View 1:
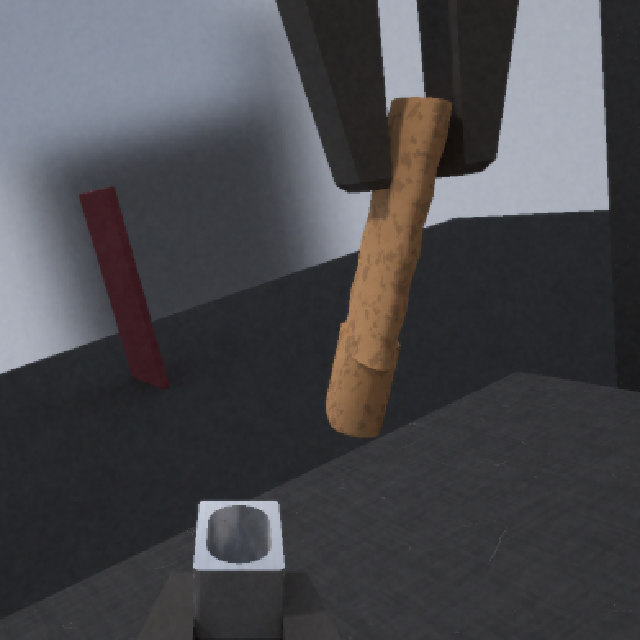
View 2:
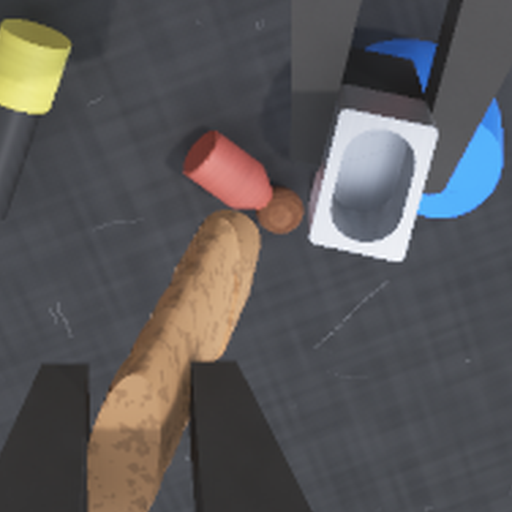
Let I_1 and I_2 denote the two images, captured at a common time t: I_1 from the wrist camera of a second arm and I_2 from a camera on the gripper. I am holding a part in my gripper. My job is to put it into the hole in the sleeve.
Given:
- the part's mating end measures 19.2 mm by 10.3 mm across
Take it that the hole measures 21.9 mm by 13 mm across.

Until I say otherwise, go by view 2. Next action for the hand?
Tilt the part's back end 9° to the right, pivoting on its tip. Shift the part 25.1 mm to the right and 5.7 mm toward the viewer. Then guide it straight in.
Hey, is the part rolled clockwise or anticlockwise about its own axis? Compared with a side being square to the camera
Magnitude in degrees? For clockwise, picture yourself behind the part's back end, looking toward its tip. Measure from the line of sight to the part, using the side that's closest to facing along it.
12° anticlockwise
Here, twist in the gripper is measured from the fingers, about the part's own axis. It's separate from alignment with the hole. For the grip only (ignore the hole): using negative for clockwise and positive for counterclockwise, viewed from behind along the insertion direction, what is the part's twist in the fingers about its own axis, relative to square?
-11°
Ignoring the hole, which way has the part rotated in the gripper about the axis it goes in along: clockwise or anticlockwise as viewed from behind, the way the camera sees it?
clockwise
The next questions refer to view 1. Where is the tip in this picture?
(351, 420)
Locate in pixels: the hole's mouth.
(238, 532)
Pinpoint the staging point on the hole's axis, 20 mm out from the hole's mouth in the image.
(238, 444)
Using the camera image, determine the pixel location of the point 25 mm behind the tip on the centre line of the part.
(377, 301)
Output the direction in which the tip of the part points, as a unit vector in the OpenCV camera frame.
[-0.14, 0.92, 0.37]
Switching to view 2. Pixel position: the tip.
(225, 259)
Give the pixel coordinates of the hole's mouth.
(372, 186)
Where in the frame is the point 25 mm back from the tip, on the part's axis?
(189, 330)
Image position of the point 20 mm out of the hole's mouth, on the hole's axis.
(379, 230)
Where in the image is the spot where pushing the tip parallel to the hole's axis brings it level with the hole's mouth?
(232, 214)
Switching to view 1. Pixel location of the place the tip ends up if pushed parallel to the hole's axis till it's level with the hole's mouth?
(345, 505)
